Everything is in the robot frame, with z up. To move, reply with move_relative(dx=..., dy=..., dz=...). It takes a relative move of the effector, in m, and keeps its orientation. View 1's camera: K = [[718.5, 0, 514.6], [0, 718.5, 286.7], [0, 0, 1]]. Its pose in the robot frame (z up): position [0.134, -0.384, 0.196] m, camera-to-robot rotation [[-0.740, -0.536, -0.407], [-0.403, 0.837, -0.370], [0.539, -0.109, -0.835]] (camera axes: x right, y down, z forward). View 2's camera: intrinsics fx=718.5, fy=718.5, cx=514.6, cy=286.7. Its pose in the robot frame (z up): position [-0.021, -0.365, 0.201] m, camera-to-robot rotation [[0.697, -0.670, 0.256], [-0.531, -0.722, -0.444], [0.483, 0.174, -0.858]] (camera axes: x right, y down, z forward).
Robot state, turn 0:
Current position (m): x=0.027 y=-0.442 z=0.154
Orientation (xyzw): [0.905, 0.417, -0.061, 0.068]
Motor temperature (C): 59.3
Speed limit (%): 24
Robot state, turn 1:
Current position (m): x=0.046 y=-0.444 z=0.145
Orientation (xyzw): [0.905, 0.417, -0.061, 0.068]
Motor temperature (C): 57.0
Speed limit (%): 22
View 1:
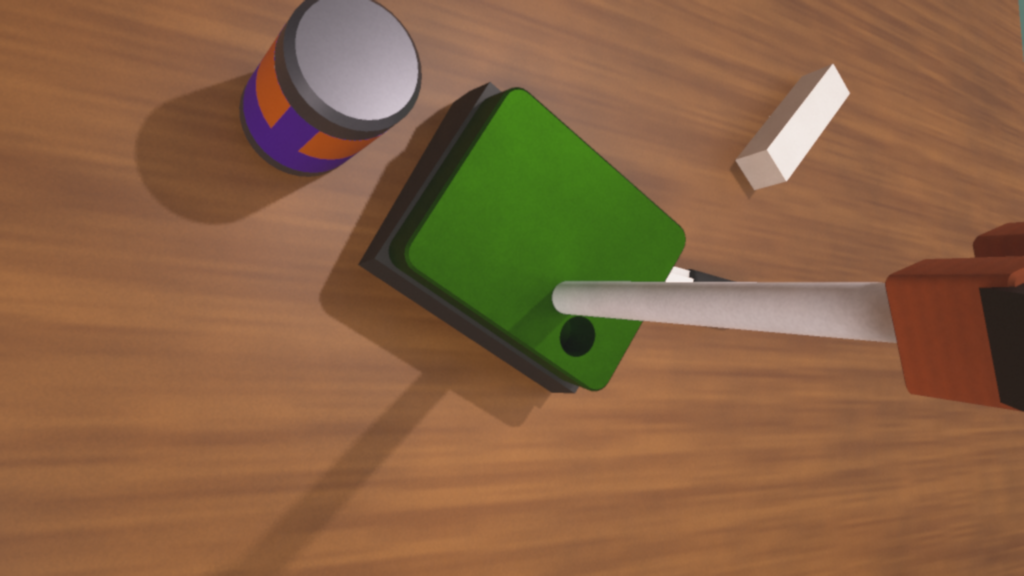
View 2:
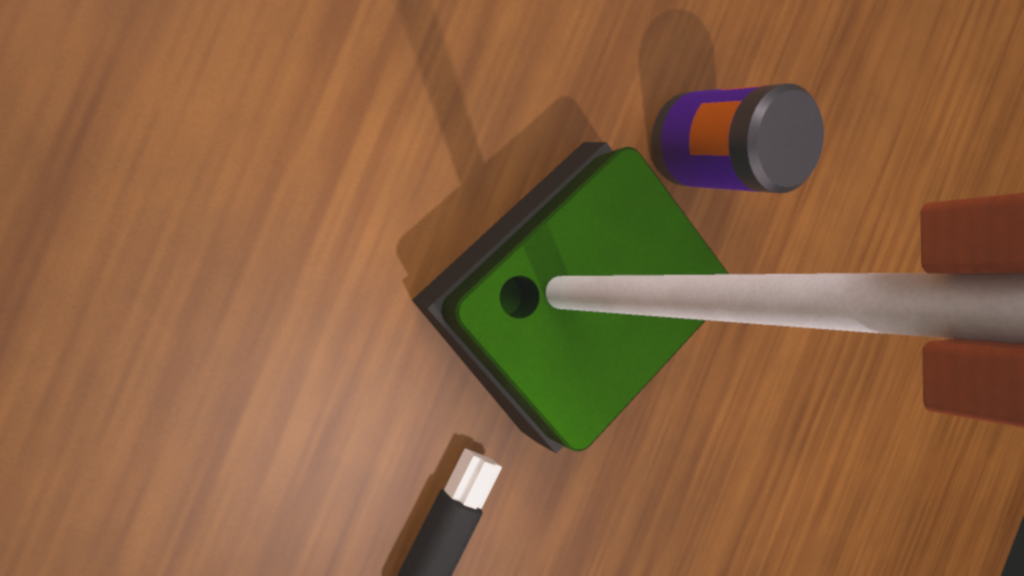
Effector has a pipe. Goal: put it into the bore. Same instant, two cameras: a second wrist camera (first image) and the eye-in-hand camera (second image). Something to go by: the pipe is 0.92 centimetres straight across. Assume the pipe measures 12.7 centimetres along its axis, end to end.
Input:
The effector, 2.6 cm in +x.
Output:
move_relative(dx=0.026, dy=0.000, dz=0.000)
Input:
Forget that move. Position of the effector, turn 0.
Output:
x=0.027 y=-0.442 z=0.154
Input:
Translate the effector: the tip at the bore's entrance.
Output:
move_relative(dx=-0.010, dy=0.007, dz=-0.002)
